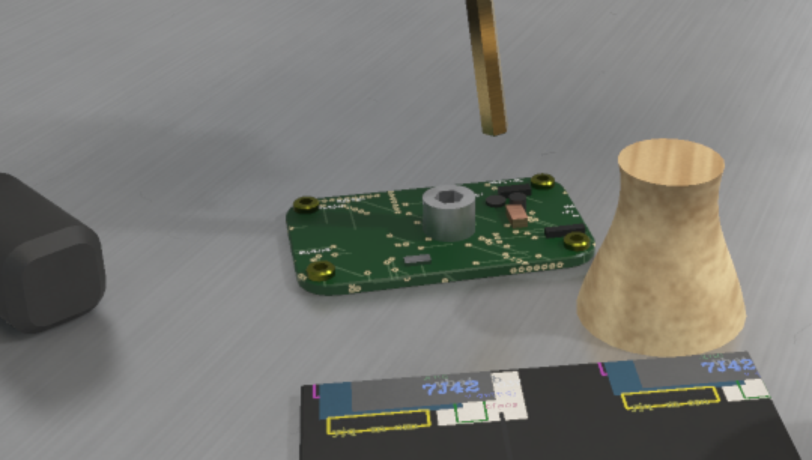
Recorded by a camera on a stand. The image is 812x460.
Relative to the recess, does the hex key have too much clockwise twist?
No.
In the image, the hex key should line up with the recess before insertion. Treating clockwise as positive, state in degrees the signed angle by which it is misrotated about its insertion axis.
-11°
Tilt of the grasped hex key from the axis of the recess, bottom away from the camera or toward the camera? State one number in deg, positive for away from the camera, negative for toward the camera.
1
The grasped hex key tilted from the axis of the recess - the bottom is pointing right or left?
right
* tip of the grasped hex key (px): (495, 131)
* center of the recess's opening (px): (449, 196)
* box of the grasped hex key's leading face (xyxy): [484, 125, 506, 136]
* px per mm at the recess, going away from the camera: 1.9
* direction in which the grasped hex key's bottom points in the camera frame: [0.06, 0.87, 0.49]
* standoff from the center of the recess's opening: 17.5 mm
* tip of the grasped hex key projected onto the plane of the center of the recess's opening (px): (495, 194)
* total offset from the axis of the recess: 11.5 mm
